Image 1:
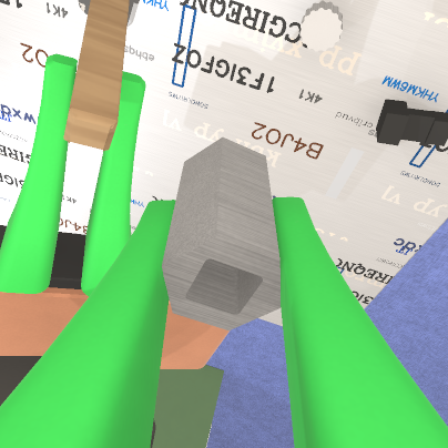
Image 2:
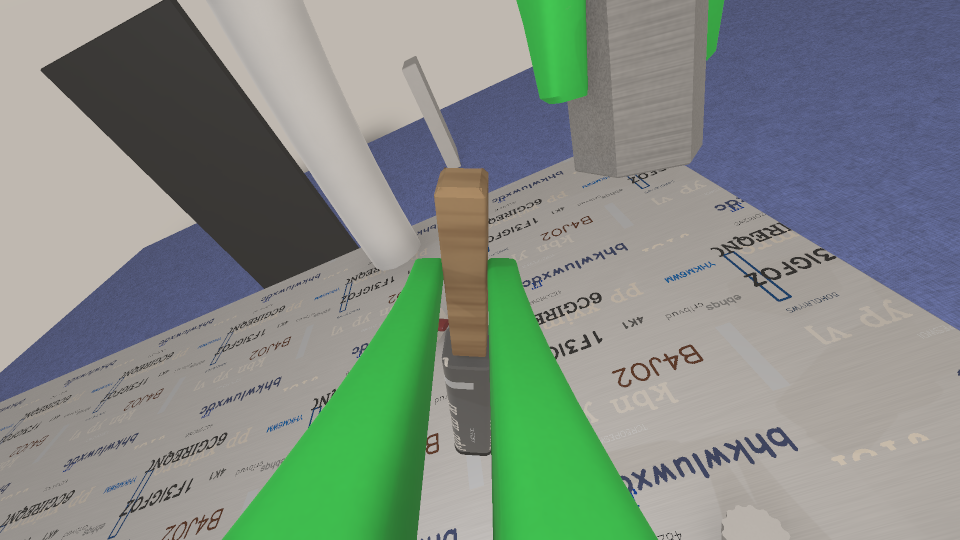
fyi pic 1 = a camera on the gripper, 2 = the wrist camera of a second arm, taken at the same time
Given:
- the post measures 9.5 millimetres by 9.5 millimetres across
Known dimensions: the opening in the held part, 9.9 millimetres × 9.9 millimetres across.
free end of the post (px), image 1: [89, 135]
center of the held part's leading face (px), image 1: [226, 178]
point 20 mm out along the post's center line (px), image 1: [78, 214]
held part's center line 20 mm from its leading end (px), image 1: [225, 231]
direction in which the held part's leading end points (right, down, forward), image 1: [0.01, -0.59, 0.81]
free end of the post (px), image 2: [462, 177]
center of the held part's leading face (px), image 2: [636, 159]
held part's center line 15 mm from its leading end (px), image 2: [633, 63]
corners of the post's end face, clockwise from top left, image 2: [443, 166], [484, 167], [481, 189], [437, 188]
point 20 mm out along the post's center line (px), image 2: [455, 56]
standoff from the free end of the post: 4 mm
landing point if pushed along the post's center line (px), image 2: [630, 178]
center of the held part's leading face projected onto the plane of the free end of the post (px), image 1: [225, 166]

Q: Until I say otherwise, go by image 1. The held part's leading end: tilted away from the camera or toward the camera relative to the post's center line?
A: away

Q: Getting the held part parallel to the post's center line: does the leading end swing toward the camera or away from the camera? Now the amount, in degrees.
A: 20° toward

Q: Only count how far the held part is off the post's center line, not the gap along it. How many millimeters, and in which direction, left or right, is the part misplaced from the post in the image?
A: 30 mm, right

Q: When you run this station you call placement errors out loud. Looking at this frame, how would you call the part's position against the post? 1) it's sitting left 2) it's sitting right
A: 2

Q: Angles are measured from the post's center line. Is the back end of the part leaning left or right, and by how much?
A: Left, 8°

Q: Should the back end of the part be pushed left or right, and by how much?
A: Right, 8°

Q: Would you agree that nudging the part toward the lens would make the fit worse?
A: No

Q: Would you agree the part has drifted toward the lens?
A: No

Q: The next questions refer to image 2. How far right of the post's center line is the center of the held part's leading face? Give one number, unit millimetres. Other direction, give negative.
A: 31
